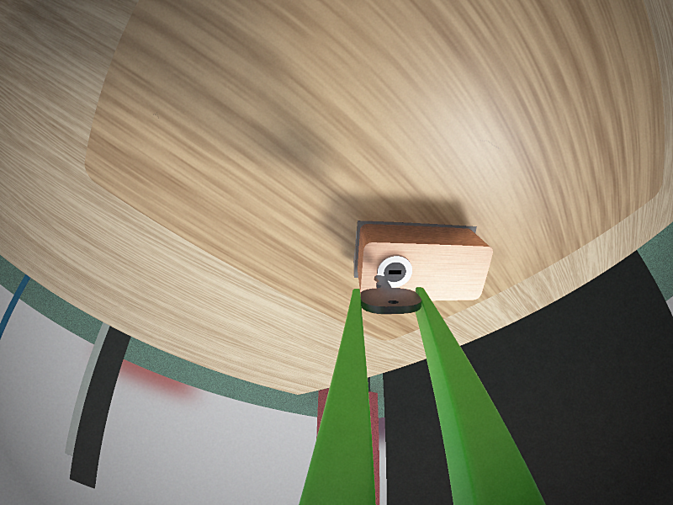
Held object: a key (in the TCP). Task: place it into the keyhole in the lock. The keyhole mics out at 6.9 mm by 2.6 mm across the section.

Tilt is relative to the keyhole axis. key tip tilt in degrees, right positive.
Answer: -5
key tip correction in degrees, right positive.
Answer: 5
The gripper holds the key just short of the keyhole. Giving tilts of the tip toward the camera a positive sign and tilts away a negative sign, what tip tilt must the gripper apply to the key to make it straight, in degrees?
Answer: +15°
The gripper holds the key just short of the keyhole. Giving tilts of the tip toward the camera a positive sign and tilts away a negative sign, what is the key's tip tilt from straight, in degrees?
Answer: -15°
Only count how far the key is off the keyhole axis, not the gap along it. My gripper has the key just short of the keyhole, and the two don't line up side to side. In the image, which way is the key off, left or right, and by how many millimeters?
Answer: Left, 9 mm
